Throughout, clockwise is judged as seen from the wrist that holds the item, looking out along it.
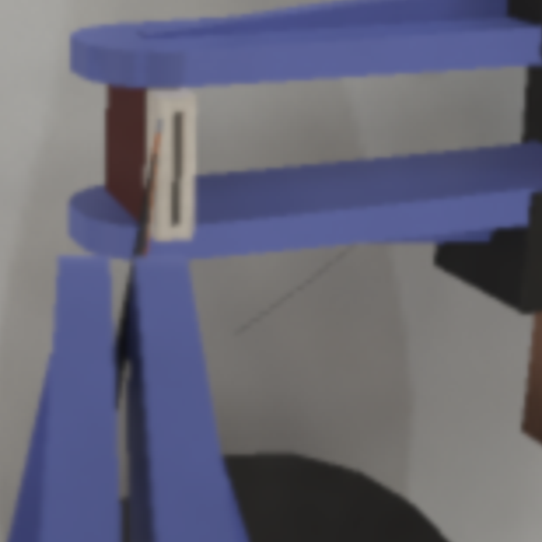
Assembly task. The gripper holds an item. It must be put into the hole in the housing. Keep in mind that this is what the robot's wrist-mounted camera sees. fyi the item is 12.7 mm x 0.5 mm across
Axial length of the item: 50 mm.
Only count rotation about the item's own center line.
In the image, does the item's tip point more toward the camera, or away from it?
Away

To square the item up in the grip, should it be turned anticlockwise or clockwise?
Anticlockwise
